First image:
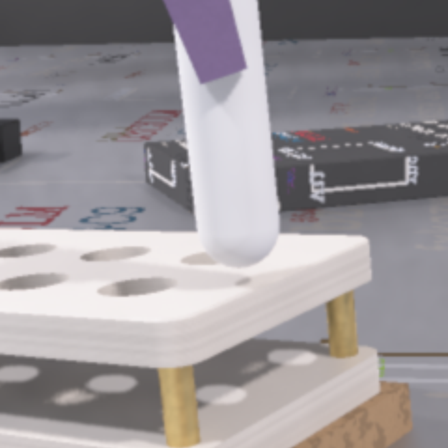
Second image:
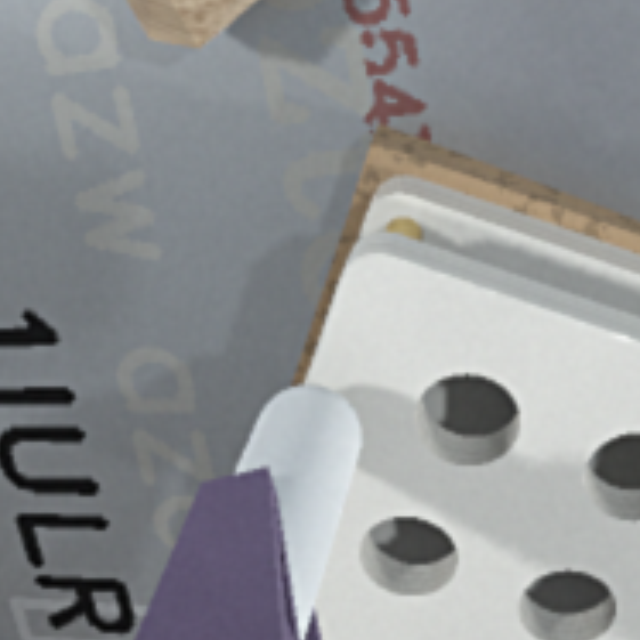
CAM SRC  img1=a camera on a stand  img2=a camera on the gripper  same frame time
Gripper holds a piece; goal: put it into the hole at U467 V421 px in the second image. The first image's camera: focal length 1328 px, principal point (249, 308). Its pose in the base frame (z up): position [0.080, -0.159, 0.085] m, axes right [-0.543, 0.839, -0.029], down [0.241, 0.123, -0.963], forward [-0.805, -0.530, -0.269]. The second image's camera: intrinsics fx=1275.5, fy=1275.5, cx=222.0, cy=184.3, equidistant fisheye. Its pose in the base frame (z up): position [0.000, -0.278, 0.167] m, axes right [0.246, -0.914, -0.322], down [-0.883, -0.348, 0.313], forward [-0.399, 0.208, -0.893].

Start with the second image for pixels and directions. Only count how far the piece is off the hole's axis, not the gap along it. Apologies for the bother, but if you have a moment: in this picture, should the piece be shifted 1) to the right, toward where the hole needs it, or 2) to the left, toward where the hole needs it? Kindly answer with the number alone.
1
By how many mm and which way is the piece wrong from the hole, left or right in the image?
17.7 mm left
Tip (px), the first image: (242, 266)
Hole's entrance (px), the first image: (137, 286)
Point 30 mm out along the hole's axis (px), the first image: (115, 92)
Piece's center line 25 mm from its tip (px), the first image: (224, 98)
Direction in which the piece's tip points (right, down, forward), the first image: [0.10, 0.97, 0.23]
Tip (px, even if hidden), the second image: (317, 411)
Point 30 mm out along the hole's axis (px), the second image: (441, 571)
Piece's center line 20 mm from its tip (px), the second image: (283, 504)
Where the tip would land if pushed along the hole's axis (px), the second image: (321, 399)
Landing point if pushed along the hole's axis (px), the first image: (244, 285)
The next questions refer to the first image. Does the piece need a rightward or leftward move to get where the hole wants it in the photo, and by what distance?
Leftward, 16.2 mm
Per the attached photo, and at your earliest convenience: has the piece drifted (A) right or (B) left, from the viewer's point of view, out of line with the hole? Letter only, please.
A
